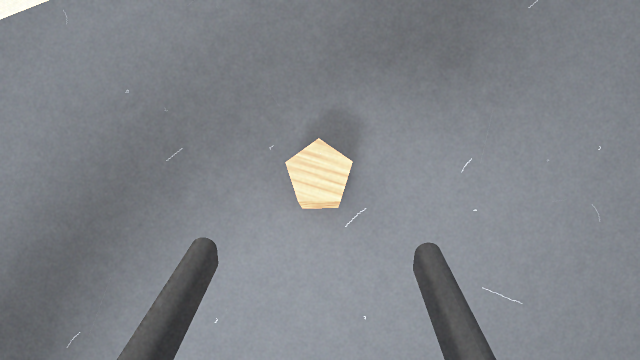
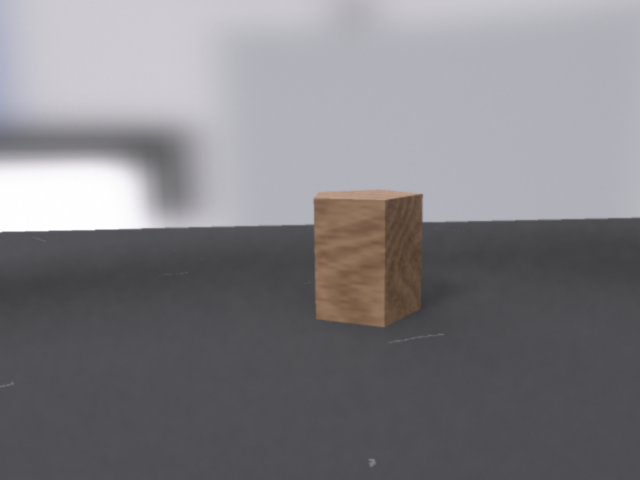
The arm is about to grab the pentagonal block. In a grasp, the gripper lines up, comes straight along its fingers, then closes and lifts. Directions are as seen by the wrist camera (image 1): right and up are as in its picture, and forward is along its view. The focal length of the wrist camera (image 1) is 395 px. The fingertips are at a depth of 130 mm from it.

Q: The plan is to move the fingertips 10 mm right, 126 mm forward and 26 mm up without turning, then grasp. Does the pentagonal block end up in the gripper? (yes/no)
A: yes

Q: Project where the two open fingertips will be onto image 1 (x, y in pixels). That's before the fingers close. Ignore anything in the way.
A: (283, 177) and (382, 179)

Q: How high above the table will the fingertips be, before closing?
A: 29 mm

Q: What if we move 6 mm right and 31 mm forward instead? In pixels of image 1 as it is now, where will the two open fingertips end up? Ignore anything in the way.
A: (251, 240) and (409, 243)

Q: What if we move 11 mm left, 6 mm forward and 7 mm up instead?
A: (190, 229) and (375, 233)
